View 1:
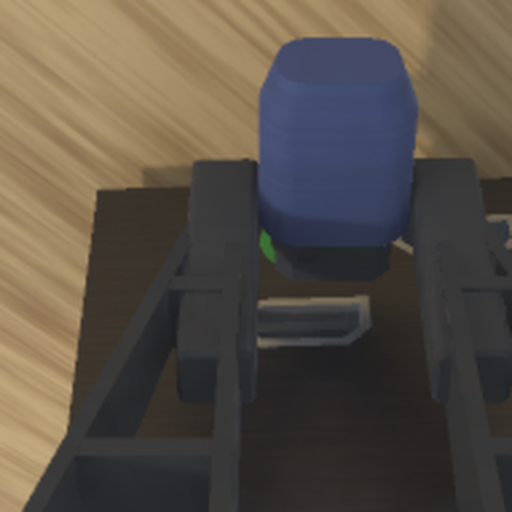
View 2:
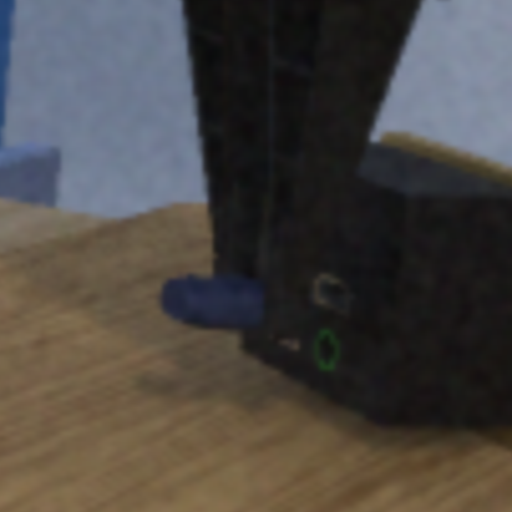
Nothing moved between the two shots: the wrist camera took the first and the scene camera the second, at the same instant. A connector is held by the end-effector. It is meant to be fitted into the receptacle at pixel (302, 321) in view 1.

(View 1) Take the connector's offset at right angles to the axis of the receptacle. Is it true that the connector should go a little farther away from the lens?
No
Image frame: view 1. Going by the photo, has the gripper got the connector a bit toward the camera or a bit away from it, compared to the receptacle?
A bit away from the camera, 4.4 mm.
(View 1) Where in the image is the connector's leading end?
x=331, y=267
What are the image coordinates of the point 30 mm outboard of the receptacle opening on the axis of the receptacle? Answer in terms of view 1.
x=304, y=133
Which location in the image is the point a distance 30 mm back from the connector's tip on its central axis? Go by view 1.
x=338, y=80
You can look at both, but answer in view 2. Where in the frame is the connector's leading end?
x=304, y=307
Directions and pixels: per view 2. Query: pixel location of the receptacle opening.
x=332, y=293
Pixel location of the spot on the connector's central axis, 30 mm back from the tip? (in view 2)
x=184, y=301
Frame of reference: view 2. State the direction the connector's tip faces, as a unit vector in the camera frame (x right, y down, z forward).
[0.96, 0.07, 0.27]
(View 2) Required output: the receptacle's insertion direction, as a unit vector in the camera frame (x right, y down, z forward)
[0.96, 0.03, 0.27]
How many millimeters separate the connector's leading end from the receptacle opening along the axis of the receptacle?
4.7 mm
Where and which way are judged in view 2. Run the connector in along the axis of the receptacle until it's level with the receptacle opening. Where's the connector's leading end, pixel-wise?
x=322, y=307
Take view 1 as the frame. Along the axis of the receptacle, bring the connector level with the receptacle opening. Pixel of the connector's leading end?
x=331, y=294
